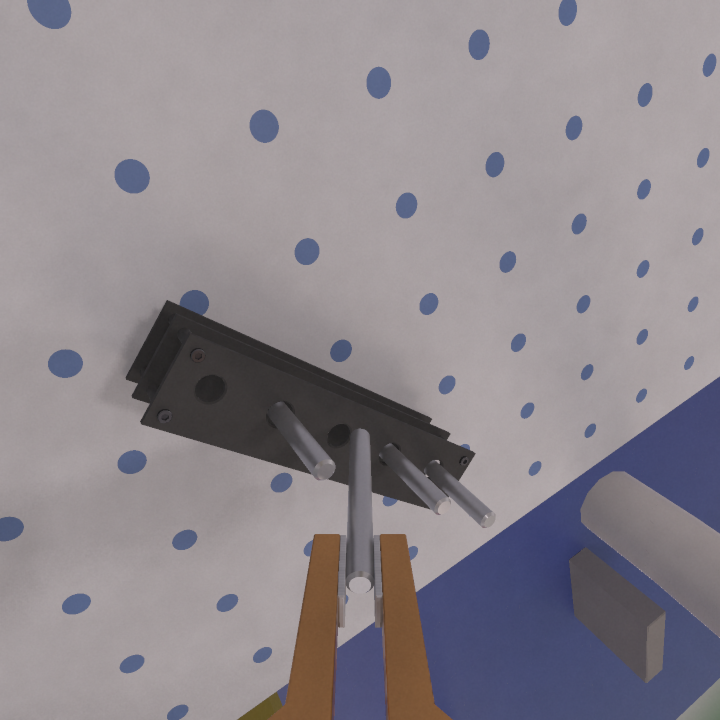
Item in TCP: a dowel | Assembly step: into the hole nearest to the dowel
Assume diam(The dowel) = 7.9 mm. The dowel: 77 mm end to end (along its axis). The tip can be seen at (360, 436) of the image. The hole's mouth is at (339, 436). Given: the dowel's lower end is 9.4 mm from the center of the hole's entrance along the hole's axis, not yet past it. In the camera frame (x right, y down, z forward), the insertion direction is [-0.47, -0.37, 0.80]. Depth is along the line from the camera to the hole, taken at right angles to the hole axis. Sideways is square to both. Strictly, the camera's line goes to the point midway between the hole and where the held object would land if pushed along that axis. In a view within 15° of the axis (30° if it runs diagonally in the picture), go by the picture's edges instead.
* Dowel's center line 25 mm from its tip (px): (360, 472)
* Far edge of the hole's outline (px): (346, 442)
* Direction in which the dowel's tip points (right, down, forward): [0.00, -0.39, 0.92]
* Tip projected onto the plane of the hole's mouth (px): (349, 425)
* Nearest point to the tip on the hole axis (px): (350, 447)
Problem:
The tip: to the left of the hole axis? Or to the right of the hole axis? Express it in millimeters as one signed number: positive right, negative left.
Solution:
5.9
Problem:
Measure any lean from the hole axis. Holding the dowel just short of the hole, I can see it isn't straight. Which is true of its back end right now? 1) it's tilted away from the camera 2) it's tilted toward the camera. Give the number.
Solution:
2
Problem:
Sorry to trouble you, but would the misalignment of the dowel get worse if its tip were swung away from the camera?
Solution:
Yes
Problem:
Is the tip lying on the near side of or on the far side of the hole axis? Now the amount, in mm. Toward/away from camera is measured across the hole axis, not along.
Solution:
0.7 mm to the near side
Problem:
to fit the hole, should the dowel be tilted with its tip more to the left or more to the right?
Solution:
left
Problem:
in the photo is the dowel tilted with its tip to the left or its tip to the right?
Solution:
right
